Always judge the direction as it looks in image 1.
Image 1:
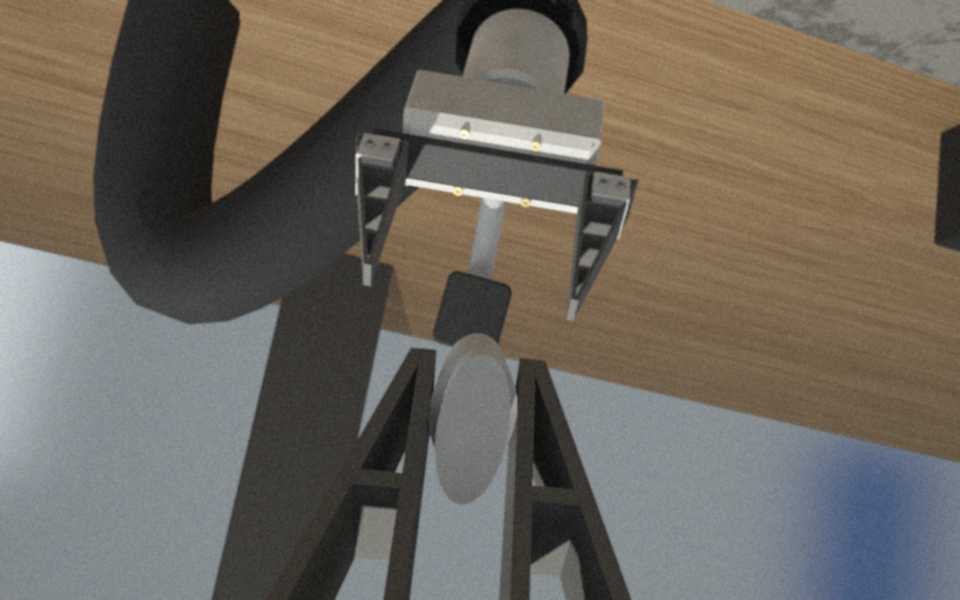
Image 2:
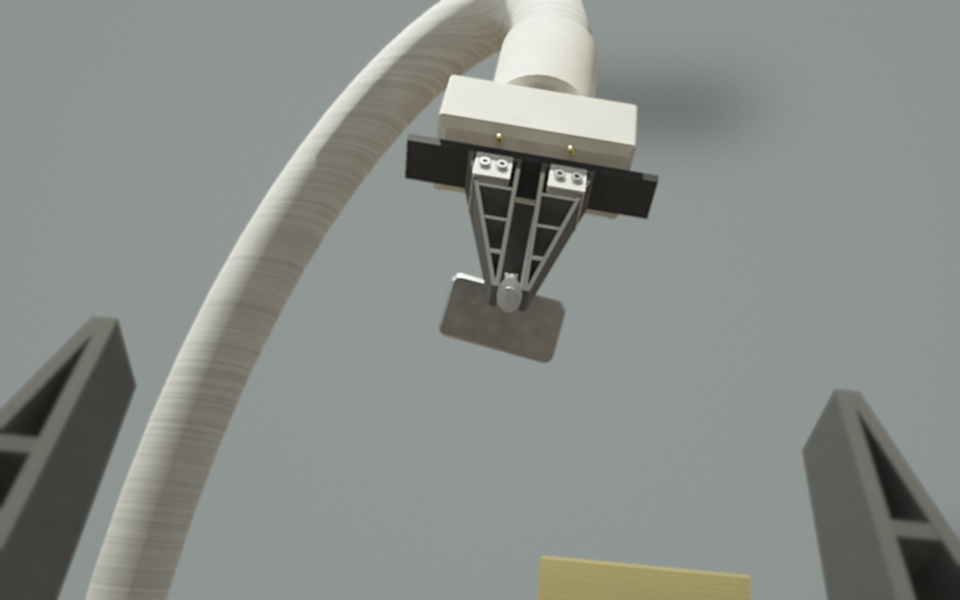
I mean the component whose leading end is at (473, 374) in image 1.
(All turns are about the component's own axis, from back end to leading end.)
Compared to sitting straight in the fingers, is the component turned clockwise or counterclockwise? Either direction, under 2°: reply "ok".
Clockwise
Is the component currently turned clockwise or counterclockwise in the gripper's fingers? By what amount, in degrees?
4.4° clockwise
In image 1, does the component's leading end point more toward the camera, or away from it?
Away
